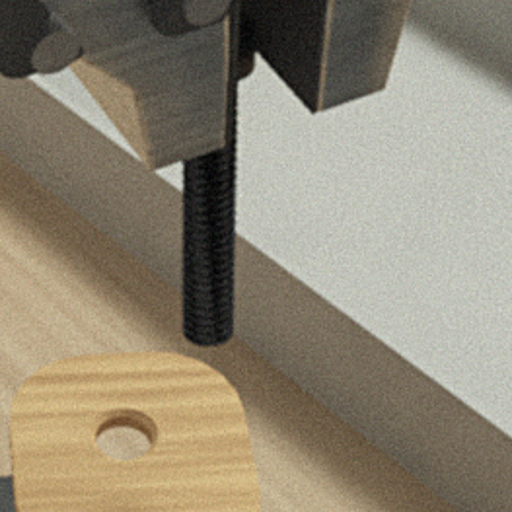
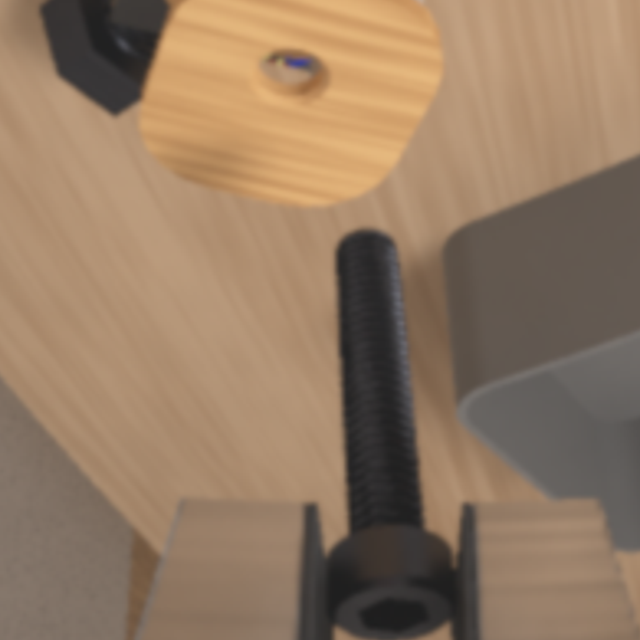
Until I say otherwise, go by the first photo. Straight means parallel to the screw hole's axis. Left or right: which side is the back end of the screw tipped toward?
Left
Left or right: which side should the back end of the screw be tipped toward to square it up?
Right
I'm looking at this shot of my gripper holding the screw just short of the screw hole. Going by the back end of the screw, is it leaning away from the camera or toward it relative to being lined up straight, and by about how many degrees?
Away from the camera, 9°
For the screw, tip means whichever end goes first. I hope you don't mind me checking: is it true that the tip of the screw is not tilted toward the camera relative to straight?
No
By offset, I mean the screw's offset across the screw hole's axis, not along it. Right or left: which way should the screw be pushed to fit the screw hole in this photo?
It should be pushed to the left.
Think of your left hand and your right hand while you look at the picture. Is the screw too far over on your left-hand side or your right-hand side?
It's too far over on the right-hand side.
